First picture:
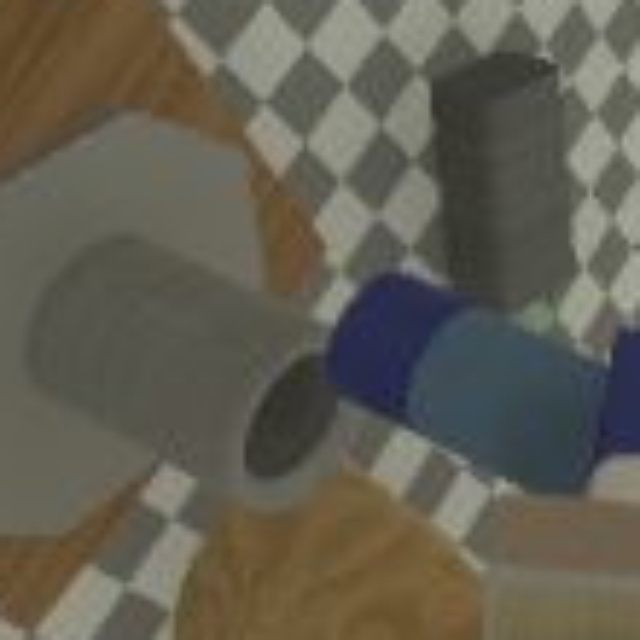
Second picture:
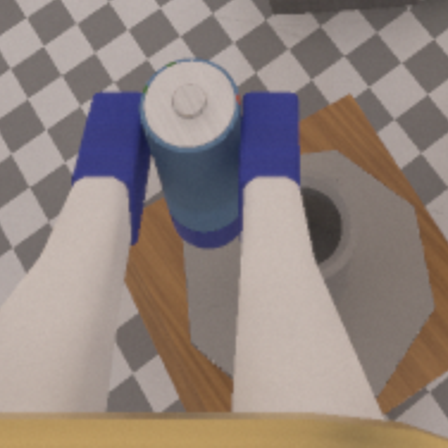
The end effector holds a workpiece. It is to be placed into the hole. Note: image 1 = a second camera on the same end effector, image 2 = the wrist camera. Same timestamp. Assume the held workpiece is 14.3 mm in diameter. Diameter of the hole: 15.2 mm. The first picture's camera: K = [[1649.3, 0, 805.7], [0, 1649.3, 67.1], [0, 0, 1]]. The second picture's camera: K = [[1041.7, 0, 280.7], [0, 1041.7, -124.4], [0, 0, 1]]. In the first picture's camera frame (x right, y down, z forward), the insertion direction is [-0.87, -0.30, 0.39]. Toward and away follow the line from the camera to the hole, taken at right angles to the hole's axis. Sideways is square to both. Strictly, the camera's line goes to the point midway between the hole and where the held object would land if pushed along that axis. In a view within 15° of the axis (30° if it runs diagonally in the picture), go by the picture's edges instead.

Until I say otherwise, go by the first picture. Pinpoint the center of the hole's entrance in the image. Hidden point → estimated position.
(304, 422)
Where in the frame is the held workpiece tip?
(371, 332)
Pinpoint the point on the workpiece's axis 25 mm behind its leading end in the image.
(564, 425)
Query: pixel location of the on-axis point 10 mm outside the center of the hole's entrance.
(372, 457)
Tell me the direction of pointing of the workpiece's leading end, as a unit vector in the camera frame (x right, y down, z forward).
[-0.87, -0.30, 0.39]
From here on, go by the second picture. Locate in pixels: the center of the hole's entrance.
(302, 224)
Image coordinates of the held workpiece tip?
(210, 209)
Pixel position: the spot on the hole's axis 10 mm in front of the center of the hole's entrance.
(303, 207)
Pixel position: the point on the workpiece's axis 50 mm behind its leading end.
(189, 103)
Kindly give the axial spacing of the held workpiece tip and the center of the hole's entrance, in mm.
10.2 mm
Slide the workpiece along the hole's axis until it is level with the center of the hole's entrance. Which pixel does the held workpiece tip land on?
(213, 225)
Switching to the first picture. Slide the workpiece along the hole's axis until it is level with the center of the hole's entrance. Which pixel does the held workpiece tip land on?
(299, 298)
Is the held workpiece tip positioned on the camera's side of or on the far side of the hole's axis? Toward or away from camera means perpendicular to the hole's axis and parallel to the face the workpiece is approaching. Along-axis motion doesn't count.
Camera's side
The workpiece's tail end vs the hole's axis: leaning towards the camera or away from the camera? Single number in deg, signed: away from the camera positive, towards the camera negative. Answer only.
0
